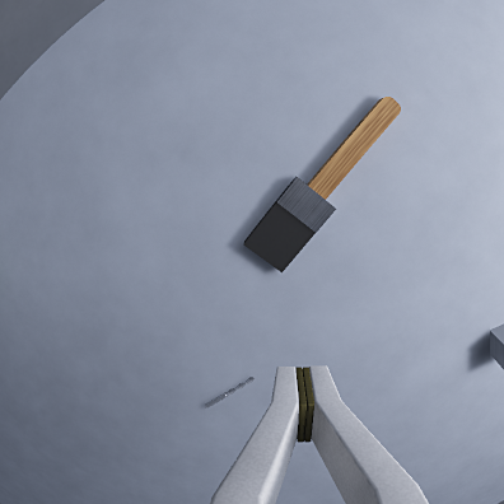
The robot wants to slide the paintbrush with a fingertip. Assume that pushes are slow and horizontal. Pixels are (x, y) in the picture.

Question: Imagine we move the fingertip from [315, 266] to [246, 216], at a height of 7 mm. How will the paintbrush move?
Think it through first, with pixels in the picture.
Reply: In the picture, it goes mostly left.
The center of mass is at [316, 191].
The push's line passes below the center of mass.
Pushing left, below the center of mass, turns it clockwise.
Answer: It slides, and turns clockwise by about 35° (seen from above).
